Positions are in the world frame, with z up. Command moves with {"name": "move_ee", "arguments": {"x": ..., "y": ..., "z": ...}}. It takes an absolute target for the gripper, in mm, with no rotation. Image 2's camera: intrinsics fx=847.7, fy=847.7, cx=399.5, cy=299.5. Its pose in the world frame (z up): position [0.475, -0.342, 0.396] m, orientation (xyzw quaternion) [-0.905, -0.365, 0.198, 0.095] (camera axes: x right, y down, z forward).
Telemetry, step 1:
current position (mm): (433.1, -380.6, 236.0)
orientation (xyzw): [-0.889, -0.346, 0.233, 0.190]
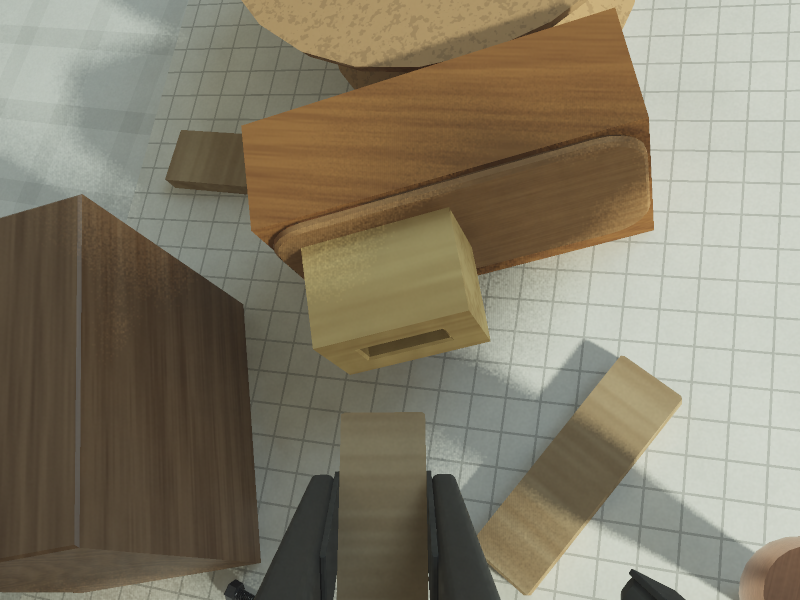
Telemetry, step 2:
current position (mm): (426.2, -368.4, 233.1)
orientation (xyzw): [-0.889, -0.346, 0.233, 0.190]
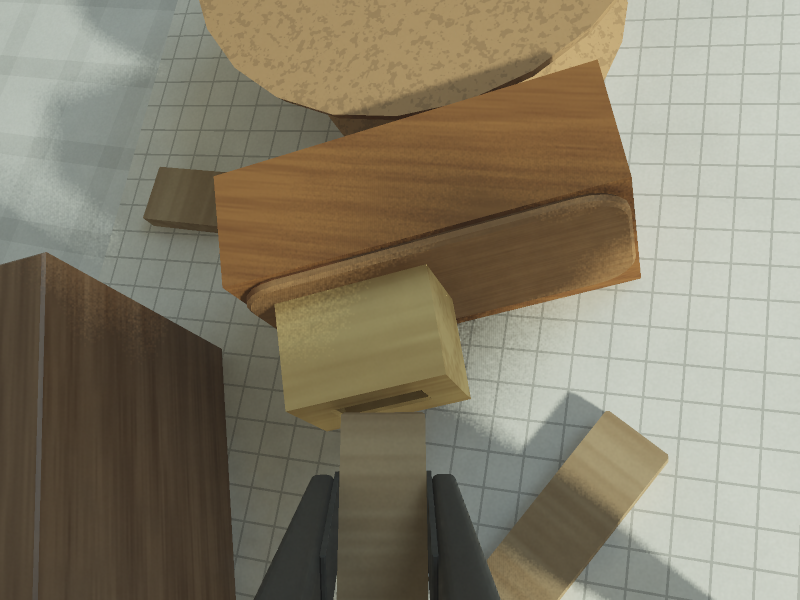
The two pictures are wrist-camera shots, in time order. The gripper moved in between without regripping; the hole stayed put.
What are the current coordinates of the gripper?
(426.2, -368.4, 233.1)

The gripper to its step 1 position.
{"name": "move_ee", "arguments": {"x": 433.1, "y": -380.6, "z": 236.0}}

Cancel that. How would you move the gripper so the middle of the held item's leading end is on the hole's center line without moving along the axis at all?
{"name": "move_ee", "arguments": {"x": 425.6, "y": -369.2, "z": 229.6}}
